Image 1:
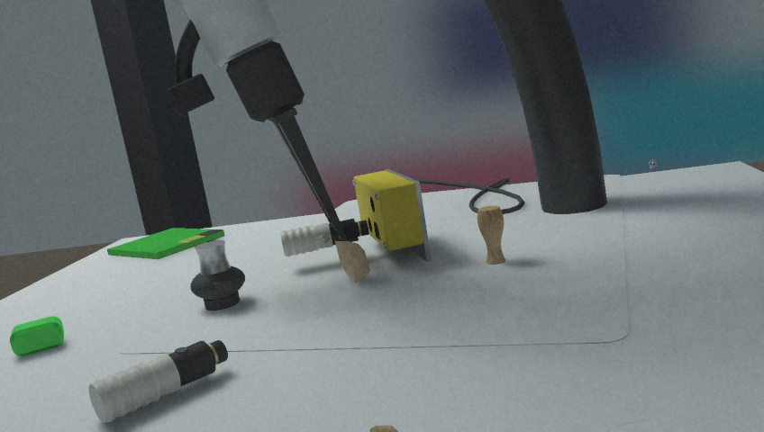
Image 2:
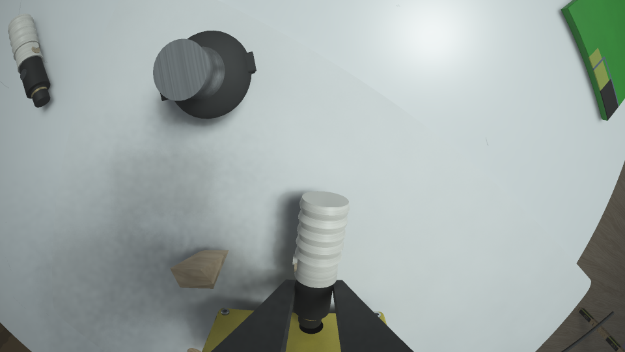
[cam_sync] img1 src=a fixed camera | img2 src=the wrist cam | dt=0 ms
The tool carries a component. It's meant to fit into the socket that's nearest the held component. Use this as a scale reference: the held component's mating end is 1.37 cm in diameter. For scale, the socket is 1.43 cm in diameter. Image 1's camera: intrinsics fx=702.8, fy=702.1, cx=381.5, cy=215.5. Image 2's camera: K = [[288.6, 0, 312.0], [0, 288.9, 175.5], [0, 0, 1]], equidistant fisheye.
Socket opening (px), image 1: (370, 225)
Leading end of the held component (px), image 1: (367, 227)
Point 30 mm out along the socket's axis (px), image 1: (337, 231)
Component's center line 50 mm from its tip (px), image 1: (313, 238)
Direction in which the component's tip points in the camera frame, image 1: [0.98, -0.20, 0.10]
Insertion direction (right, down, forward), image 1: [0.96, -0.20, 0.20]
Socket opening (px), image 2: (311, 325)
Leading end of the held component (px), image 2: (309, 321)
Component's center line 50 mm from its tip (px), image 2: (319, 249)
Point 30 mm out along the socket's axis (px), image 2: (311, 286)
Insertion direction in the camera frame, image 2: [-0.01, 0.96, 0.27]
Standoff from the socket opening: 2.6 mm
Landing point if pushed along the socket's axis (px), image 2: (309, 324)
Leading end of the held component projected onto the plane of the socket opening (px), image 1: (370, 226)
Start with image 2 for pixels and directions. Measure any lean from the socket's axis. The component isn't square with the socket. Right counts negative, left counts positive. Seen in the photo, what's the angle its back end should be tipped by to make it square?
6°
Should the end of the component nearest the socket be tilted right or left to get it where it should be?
right
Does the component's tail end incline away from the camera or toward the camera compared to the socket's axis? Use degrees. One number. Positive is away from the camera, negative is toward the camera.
+1
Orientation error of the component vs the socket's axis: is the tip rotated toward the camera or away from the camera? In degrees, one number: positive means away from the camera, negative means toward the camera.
-1
